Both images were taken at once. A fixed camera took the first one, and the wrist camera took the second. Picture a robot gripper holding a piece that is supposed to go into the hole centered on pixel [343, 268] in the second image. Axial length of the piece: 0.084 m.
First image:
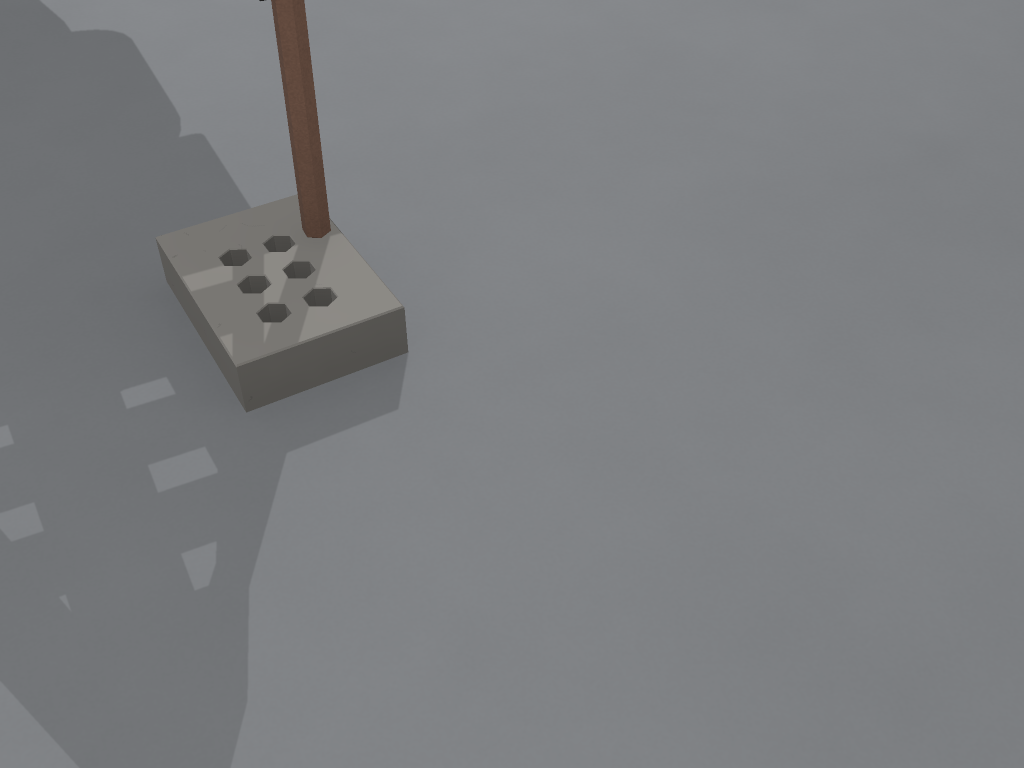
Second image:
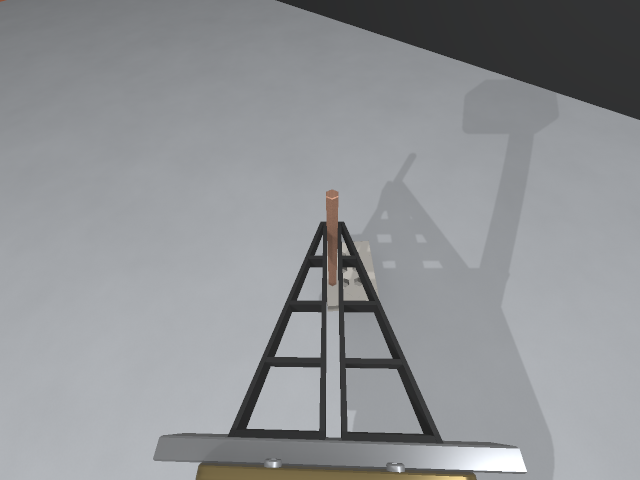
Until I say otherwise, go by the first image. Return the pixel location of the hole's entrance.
(299, 269)
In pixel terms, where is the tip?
(316, 231)
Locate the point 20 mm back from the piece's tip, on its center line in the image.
(306, 148)
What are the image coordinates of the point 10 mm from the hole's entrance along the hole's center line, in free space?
(292, 227)
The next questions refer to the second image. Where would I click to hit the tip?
(332, 282)
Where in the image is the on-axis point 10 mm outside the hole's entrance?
(343, 261)
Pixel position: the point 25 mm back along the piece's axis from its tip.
(332, 264)
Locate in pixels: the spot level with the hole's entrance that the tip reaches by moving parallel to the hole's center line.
(332, 282)
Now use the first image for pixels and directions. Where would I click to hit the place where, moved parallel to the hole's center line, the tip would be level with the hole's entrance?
(317, 232)
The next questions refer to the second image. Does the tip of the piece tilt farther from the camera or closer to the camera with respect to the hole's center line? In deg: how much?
2.5° closer
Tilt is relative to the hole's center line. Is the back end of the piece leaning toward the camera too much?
No
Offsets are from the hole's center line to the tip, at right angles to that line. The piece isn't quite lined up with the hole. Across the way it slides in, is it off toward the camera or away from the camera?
toward
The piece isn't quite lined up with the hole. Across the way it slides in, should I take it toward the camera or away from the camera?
away
